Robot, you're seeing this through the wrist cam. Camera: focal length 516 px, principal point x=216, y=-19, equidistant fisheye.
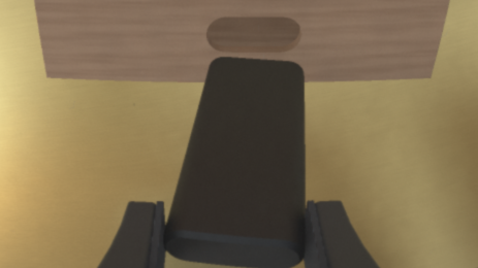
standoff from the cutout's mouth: 0.0234 m
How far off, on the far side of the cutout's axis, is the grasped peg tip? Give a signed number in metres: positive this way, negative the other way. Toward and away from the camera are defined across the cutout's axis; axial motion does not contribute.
0.0004
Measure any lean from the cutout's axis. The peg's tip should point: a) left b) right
a
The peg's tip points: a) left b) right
b
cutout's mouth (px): x=254, y=35
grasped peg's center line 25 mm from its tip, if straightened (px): x=263, y=118
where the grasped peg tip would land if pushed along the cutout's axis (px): x=251, y=36
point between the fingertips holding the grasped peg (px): x=234, y=222
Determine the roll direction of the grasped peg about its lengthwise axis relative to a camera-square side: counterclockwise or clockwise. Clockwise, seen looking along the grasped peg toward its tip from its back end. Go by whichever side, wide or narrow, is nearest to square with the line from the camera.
counterclockwise
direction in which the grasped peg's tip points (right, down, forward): [0.13, -0.40, 0.91]
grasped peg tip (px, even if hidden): x=256, y=71
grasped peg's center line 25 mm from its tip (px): x=250, y=117
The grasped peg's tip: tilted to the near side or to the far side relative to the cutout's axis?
far side
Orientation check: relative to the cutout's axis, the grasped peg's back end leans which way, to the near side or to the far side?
near side
